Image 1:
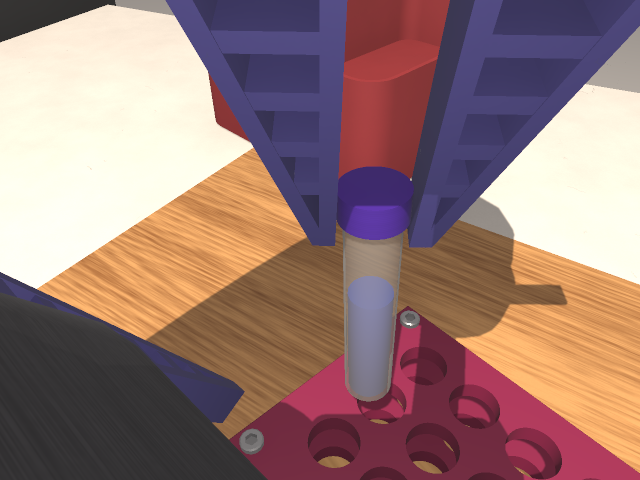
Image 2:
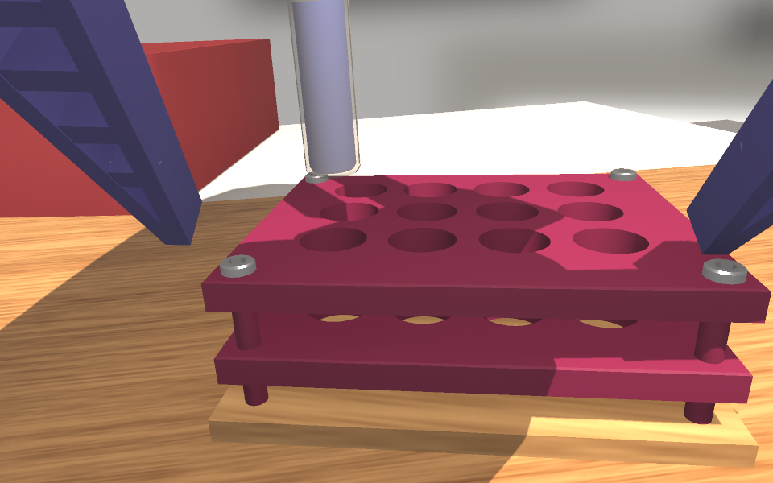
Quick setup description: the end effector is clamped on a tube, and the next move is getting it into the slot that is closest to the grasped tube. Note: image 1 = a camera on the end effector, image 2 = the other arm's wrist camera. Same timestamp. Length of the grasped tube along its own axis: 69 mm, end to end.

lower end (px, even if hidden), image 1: [367, 383]
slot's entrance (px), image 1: [381, 401]
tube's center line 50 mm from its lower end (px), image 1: [372, 255]
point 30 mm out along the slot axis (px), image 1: [388, 338]
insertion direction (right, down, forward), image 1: [0.01, 0.77, 0.64]
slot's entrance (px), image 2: [348, 211]
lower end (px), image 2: [333, 171]
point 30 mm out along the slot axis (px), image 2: [341, 90]
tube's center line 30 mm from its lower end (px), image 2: [321, 40]
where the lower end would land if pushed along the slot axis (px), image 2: [337, 217]
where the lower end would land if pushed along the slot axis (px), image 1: [365, 405]

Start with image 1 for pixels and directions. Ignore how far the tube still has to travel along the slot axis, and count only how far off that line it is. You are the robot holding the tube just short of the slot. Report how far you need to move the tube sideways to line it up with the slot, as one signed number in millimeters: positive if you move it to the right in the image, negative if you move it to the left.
+4.6 mm

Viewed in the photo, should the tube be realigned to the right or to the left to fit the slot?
Right

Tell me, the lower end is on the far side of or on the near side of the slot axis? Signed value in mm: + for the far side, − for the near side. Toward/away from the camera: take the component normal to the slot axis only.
-2.2

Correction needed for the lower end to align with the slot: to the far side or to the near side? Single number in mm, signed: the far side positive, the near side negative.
+2.2

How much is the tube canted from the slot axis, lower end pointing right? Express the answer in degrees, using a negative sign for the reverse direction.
+2

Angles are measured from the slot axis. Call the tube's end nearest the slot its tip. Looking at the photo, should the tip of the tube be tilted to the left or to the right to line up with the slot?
To the left.
